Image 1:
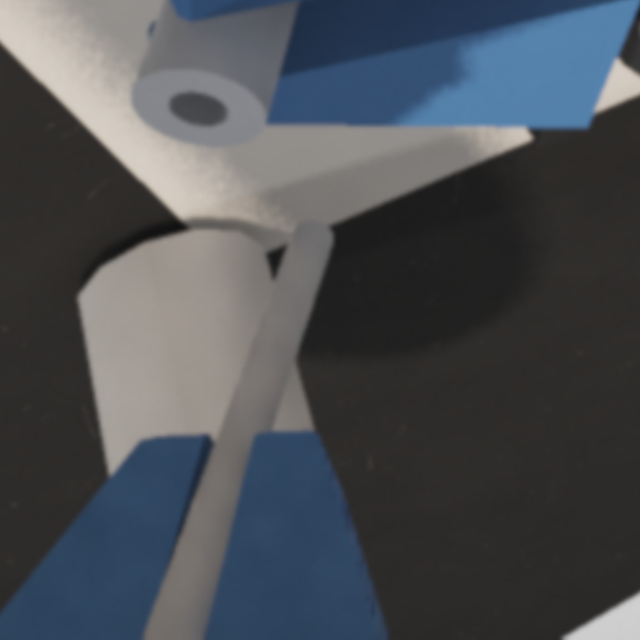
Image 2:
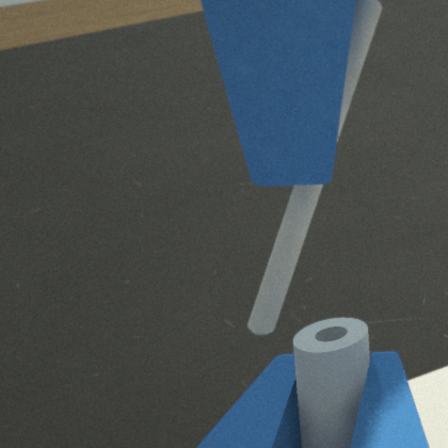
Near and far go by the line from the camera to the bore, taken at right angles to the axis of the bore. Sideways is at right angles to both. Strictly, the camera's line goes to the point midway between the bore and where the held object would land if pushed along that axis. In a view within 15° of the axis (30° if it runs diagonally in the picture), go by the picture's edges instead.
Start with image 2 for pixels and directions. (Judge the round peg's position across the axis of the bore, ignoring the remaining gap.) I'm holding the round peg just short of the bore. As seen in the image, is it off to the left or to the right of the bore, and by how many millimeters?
To the left, 11.2 mm
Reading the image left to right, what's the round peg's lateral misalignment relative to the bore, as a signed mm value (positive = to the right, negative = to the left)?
-11.2 mm
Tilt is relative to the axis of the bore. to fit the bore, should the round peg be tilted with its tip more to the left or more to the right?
right
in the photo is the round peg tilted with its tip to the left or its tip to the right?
left
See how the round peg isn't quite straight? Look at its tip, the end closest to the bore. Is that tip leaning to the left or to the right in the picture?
Left
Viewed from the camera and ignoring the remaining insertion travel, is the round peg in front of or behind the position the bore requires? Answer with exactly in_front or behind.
in_front
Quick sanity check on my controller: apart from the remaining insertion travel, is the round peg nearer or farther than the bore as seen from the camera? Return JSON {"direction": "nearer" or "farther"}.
{"direction": "nearer"}
